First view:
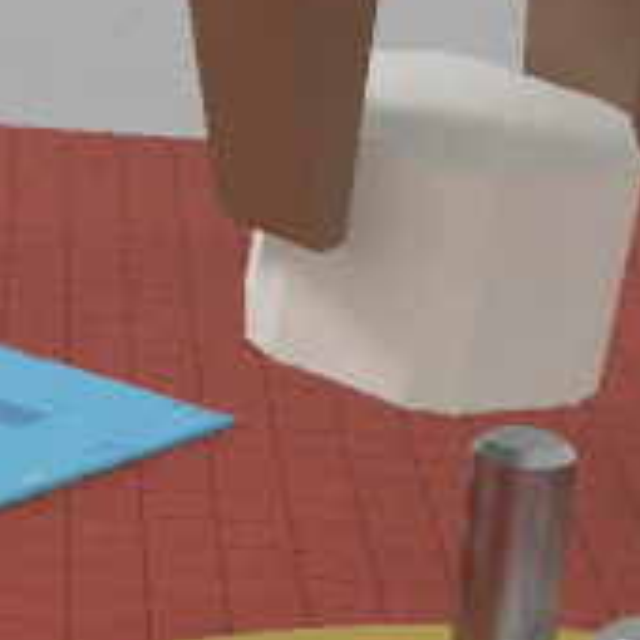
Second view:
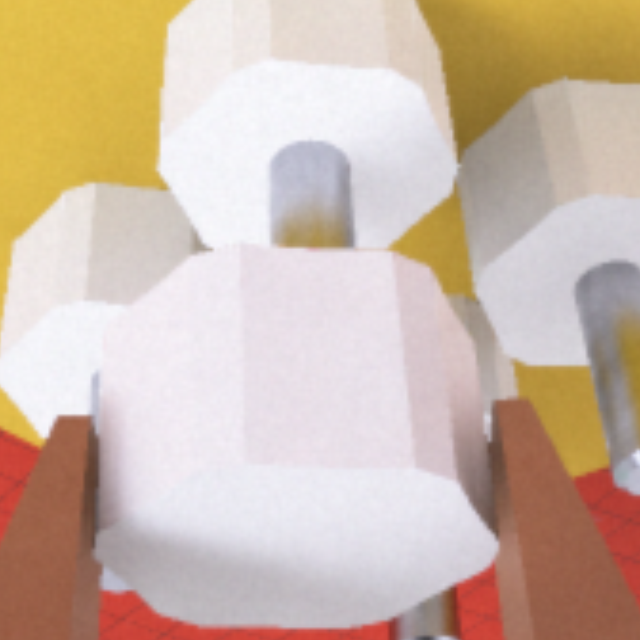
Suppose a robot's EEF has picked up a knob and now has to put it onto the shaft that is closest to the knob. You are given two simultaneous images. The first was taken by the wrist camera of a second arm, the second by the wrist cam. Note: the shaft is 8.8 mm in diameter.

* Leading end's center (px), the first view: (417, 339)
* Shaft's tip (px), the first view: (525, 438)
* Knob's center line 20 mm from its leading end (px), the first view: (462, 117)
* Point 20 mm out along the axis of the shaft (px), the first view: (551, 206)
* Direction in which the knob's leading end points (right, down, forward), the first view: [-0.18, 0.94, 0.30]
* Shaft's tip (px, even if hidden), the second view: (319, 372)
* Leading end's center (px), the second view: (288, 346)
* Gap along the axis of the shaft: 6 mm
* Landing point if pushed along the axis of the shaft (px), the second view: (286, 297)
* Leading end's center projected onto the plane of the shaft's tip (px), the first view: (411, 405)
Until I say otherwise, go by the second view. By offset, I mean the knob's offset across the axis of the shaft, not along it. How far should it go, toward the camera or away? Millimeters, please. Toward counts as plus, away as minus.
-11 mm
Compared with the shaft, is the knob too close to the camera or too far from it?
Too close
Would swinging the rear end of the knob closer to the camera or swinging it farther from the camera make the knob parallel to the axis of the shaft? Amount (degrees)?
Closer, 7°
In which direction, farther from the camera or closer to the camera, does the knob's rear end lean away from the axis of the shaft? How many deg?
Farther, 7°
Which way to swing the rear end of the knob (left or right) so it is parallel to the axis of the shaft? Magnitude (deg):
Left, 1°
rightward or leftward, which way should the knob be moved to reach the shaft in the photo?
rightward
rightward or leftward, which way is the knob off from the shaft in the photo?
leftward
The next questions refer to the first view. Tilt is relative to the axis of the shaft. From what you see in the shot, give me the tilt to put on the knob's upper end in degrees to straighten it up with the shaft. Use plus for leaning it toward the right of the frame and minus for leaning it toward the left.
-5°
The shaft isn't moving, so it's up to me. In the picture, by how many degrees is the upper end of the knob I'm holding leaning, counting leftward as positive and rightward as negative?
-5°
